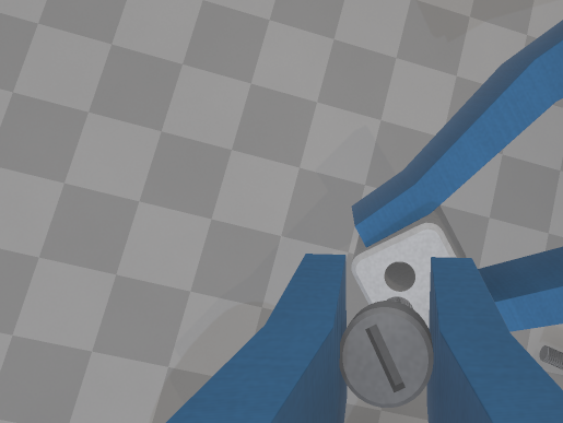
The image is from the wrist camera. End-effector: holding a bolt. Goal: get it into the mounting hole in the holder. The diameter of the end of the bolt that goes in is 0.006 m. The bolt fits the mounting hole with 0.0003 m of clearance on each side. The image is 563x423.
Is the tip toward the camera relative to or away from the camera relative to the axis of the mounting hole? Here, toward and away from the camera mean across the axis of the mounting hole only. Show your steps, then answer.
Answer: Tip at [397, 314], mounting hole at [399, 276]
Gap along the axis ≈ 25.8 mm
Pushed straight in, it lands at [399, 259]
Its miss has a component of 16.7 px toward the camera
Scale that way ≈ 4.54 px/mm
Offset = 16.7 / 4.54 = 3.7 mm
So: toward

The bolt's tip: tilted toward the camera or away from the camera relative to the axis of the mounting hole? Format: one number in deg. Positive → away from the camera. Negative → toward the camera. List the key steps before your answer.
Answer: If it were straight, the bolt would be seen about 25° from end-on
It's seen about 10° from end-on
Its tail end leans 25 - 10 = 15° toward the camera, so its tip points away from the camera
So: 15

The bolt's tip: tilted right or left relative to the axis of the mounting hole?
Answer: right
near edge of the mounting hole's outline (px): [400, 261]
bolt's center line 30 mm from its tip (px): [385, 357]
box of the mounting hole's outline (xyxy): [384, 261, 415, 291]
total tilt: 16 degrees
